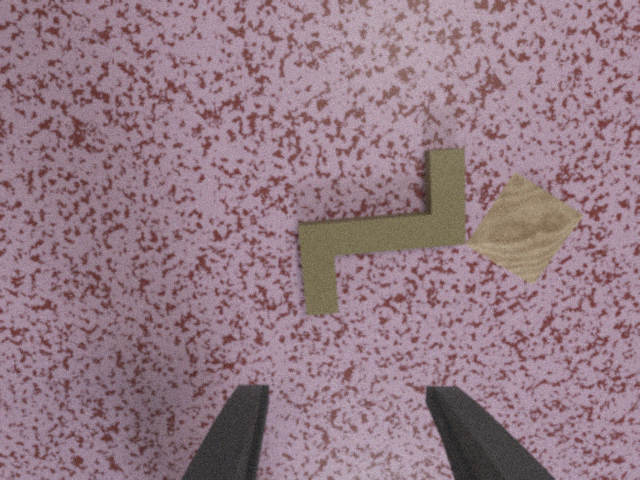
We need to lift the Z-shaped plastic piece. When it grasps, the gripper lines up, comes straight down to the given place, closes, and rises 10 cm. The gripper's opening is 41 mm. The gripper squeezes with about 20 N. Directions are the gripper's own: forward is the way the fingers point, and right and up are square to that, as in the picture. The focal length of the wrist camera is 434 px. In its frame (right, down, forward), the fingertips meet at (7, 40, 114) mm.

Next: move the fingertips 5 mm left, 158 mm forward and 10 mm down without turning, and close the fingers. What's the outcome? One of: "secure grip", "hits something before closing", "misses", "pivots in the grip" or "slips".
misses
